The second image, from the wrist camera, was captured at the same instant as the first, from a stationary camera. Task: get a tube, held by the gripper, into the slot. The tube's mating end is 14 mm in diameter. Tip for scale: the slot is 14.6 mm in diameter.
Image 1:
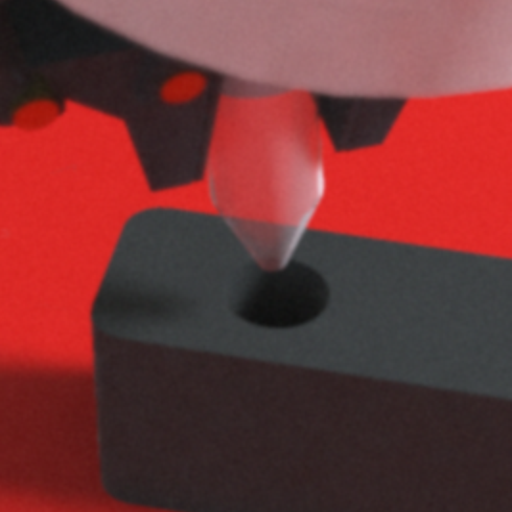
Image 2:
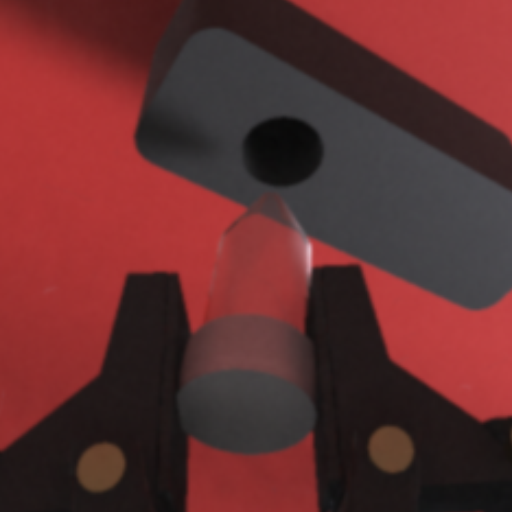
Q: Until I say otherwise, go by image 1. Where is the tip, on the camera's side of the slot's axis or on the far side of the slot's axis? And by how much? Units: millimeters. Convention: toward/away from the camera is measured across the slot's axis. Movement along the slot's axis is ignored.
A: Camera's side, 4.2 mm

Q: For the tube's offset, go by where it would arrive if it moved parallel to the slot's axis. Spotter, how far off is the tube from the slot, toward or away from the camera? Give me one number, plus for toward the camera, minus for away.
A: +4.2 mm

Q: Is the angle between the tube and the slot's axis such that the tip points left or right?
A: Right

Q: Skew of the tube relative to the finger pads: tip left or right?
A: Right

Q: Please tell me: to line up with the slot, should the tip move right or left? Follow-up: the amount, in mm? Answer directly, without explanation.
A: Right, 0.8 mm

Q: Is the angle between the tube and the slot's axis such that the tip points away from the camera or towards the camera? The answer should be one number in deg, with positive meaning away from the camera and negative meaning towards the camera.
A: 4.0

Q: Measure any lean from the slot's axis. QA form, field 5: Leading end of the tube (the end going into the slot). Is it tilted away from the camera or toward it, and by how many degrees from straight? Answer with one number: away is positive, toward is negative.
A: 4.0°
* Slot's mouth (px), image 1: (276, 292)
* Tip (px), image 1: (272, 261)
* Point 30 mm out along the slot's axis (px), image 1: (286, 107)
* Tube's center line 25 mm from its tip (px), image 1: (259, 108)
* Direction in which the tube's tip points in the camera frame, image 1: [0.05, 0.63, 0.77]
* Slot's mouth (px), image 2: (282, 153)
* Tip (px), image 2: (271, 200)
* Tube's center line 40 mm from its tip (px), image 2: (246, 405)
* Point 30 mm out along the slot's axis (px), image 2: (294, 268)
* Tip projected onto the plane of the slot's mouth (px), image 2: (269, 170)
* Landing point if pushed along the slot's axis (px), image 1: (270, 312)

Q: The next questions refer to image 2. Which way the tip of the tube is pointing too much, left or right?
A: It points too much to the right.
